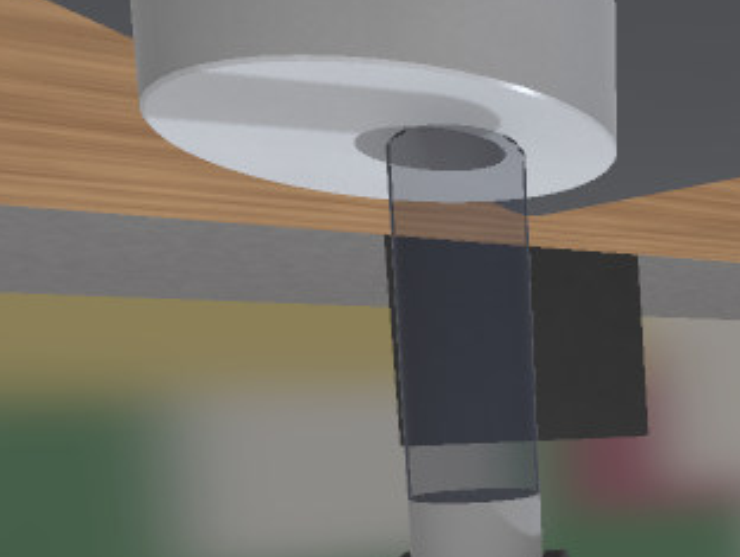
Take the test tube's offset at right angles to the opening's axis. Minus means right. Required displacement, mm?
3.3 mm

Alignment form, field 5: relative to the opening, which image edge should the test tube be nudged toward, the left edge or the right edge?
Left edge

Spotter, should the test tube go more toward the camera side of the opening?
No
